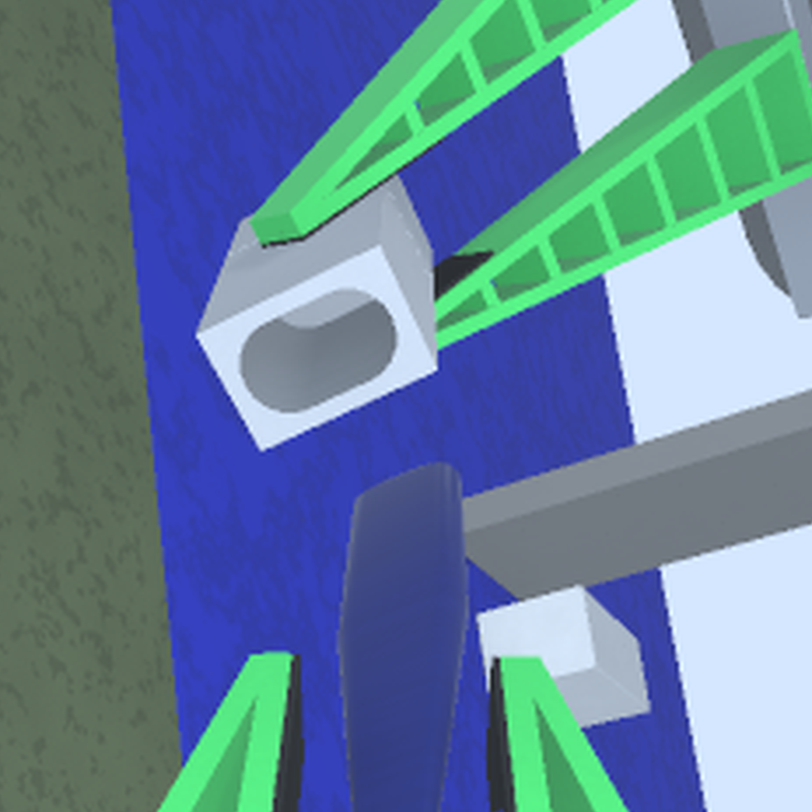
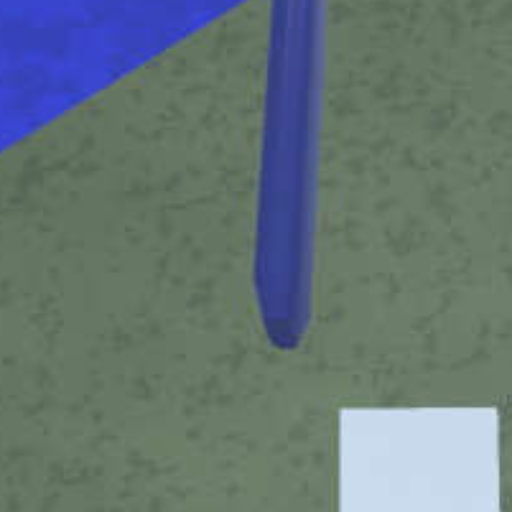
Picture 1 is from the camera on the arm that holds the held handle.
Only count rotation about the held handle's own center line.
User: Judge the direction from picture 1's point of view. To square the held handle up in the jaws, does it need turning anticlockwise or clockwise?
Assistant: clockwise
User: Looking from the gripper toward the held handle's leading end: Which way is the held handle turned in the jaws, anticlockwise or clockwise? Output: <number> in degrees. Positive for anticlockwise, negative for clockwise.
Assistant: 24
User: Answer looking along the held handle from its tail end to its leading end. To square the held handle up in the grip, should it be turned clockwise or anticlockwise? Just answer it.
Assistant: clockwise
